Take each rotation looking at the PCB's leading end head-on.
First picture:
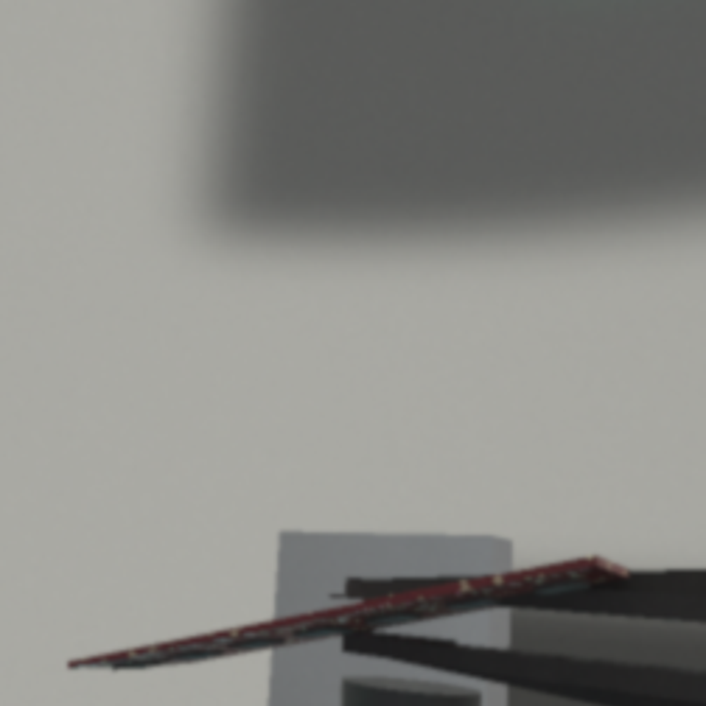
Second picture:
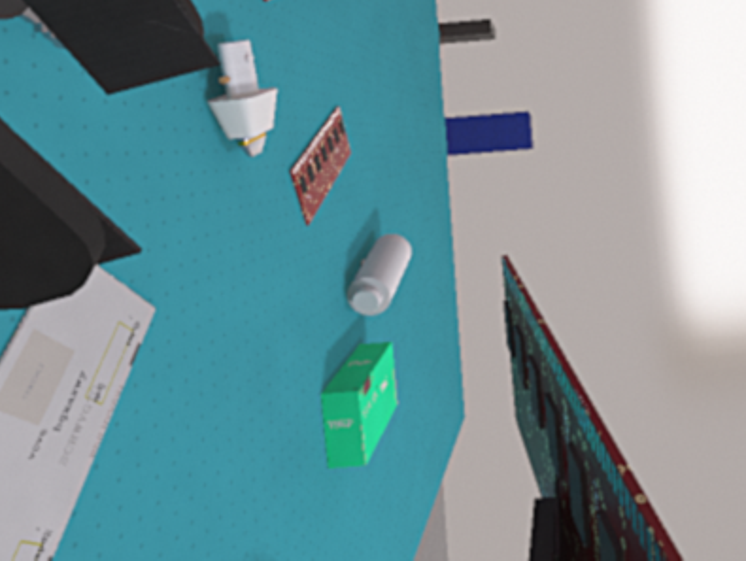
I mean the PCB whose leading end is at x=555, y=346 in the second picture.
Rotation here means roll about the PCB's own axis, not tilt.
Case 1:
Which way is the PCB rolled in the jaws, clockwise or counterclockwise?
Counterclockwise
